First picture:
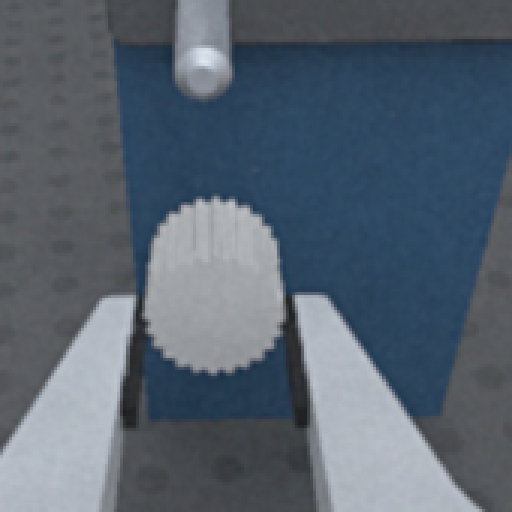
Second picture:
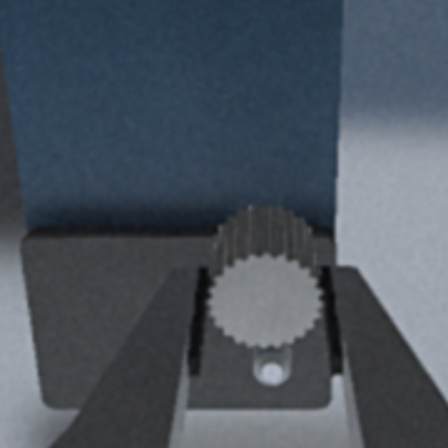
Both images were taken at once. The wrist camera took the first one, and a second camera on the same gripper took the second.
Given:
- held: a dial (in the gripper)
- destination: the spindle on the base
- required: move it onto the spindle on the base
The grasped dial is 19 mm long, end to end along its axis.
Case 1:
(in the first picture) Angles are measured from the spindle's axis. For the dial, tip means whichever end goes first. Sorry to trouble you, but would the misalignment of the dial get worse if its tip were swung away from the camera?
Yes

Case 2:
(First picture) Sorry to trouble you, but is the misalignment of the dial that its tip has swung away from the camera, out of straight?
Yes

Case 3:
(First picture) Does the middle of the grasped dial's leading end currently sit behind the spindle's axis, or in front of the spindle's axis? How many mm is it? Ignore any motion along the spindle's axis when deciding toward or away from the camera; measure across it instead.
29.5 mm behind

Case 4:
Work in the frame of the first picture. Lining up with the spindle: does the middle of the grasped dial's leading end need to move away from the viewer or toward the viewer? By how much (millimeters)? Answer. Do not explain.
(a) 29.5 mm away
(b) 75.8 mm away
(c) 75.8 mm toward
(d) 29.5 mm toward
d
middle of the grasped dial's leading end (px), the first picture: (213, 254)
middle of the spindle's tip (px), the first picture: (202, 81)
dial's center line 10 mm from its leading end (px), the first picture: (214, 286)
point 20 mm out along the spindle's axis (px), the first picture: (203, 159)
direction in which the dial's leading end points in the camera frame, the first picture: [0.00, -0.53, 0.85]
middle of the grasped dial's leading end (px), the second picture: (264, 249)
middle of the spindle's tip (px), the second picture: (271, 372)
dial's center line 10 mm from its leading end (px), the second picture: (265, 276)
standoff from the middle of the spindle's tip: 2.5 mm
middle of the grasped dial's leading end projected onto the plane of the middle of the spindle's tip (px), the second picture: (264, 244)
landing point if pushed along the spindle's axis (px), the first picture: (213, 244)

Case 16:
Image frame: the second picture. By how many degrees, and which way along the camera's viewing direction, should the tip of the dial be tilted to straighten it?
10° away from the camera

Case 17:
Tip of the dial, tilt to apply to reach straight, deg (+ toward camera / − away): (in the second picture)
-10°
